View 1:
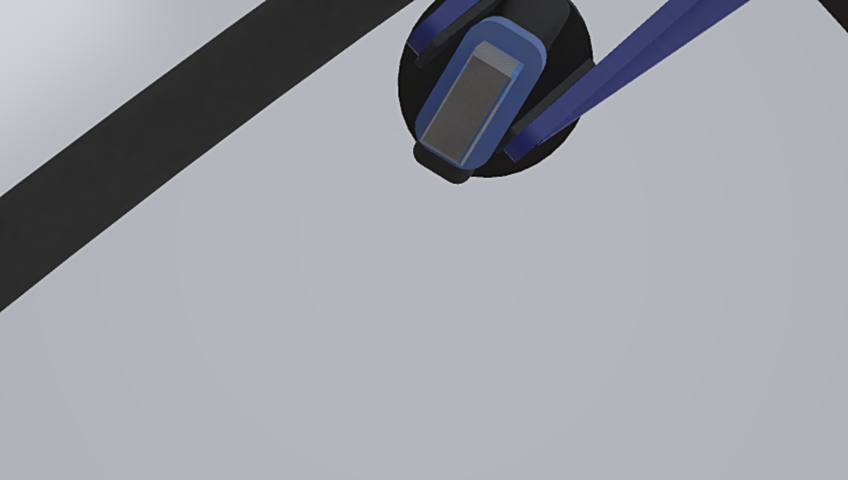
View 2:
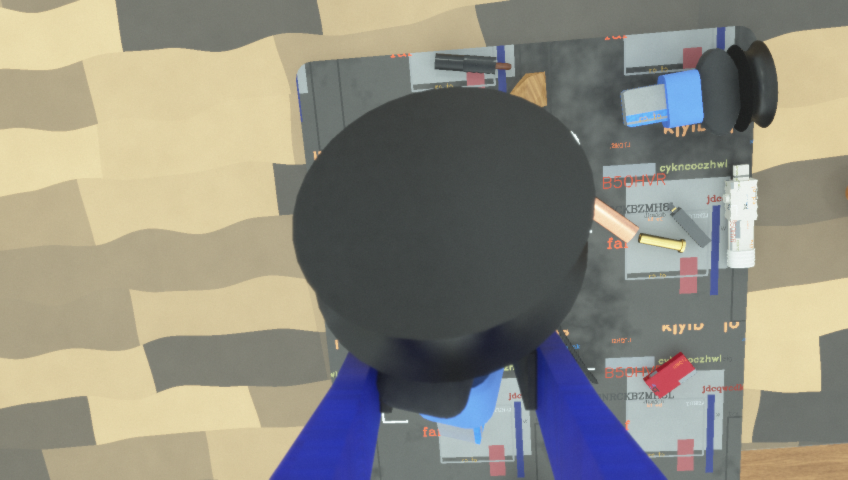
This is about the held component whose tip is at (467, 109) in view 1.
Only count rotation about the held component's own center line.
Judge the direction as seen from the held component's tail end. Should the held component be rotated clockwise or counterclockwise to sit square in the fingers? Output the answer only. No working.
Counterclockwise
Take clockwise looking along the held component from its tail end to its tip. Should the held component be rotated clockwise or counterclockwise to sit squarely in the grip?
Counterclockwise
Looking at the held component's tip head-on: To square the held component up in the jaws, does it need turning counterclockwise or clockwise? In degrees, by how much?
Clockwise, 16 deg
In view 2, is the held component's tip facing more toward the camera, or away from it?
Away
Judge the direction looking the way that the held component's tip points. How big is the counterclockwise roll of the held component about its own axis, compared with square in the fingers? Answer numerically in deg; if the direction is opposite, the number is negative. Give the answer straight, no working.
-16
